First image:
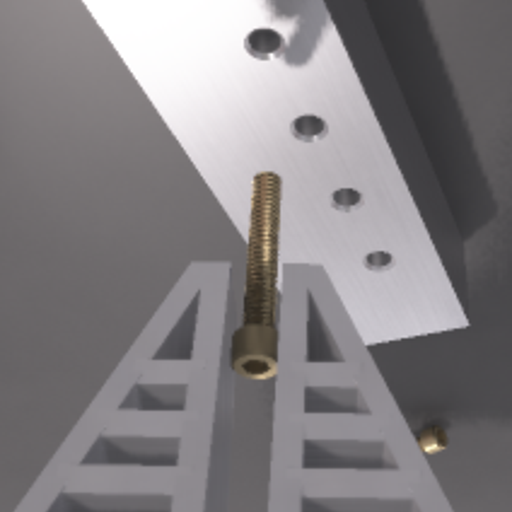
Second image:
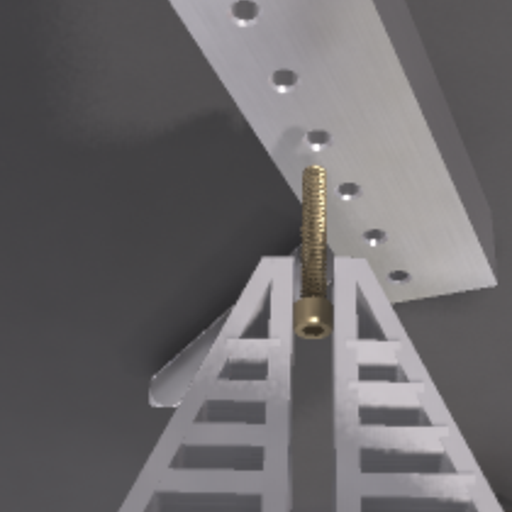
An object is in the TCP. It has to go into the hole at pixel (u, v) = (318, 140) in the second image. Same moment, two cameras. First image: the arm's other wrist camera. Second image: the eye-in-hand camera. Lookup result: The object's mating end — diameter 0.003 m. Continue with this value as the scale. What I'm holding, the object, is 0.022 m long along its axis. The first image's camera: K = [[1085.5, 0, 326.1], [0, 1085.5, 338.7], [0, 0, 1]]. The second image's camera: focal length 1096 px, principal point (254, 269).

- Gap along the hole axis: 11 mm
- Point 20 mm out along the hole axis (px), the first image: (254, 197)
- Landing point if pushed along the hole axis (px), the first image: (272, 101)
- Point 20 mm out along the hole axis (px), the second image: (317, 267)
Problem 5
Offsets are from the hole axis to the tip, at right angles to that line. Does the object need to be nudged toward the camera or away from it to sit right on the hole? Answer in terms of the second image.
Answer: Away from it
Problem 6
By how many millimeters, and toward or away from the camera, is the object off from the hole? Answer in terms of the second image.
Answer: 8 mm toward the camera.
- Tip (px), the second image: (314, 171)
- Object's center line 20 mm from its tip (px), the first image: (257, 348)
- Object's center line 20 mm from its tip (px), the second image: (313, 314)
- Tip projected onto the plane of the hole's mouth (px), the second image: (315, 102)
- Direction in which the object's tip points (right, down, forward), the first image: [0.02, -0.83, 0.55]
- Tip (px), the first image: (267, 180)
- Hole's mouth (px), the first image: (264, 44)
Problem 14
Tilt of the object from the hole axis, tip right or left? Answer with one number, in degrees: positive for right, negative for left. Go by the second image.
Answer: 0
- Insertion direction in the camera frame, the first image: [0.02, -0.83, 0.55]
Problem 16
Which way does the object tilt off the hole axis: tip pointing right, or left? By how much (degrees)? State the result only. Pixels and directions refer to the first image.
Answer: 0 degrees
